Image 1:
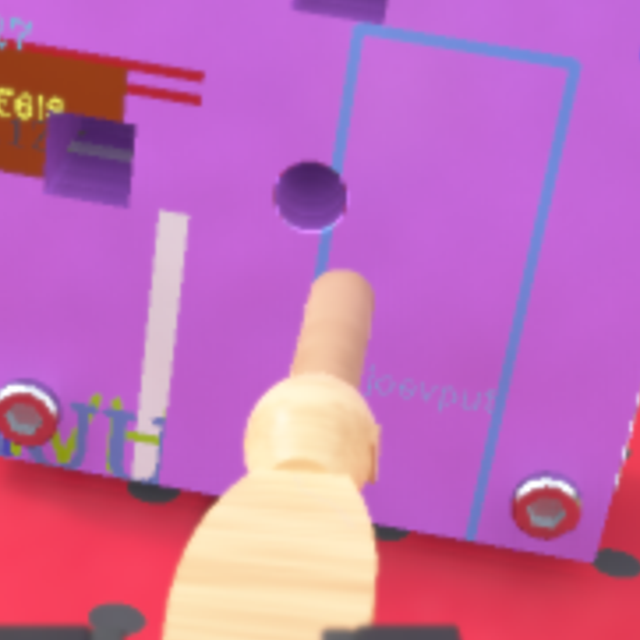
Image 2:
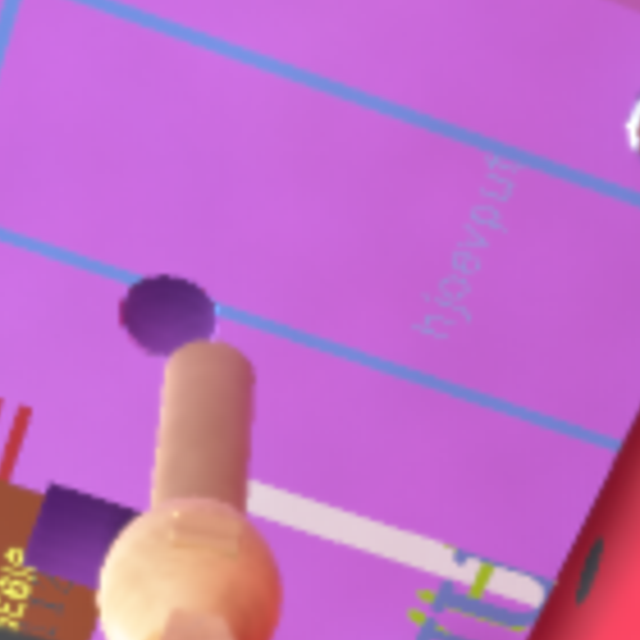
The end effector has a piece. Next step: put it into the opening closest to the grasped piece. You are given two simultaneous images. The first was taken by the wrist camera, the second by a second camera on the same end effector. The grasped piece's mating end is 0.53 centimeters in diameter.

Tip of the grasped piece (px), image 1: (342, 297)
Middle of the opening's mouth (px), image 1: (310, 197)
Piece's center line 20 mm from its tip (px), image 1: (312, 437)
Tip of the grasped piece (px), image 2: (210, 375)
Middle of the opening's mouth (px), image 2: (168, 317)
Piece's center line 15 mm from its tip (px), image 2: (197, 528)
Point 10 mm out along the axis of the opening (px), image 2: (143, 403)
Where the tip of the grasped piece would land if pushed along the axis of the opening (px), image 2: (235, 277)
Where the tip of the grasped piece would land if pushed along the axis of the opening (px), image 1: (356, 240)
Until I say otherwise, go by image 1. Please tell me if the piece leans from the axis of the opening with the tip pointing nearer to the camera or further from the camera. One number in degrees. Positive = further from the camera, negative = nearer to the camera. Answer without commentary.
-5
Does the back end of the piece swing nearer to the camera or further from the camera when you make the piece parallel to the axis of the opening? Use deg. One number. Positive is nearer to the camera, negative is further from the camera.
+5
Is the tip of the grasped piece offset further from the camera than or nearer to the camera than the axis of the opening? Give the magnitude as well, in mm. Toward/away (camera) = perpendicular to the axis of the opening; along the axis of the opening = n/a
2.6 mm further
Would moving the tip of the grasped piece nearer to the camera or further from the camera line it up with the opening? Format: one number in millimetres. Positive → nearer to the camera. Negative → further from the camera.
+2.6
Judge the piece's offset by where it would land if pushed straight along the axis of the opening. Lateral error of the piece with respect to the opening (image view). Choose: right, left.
Right
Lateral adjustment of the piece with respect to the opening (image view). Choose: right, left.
Left
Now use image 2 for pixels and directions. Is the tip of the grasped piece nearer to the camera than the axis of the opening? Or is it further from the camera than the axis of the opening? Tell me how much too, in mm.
4.2 mm nearer
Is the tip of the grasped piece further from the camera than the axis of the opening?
No
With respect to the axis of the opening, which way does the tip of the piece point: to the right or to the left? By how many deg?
5° left
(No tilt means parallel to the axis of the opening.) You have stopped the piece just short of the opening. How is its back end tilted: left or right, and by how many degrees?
Right, 5°
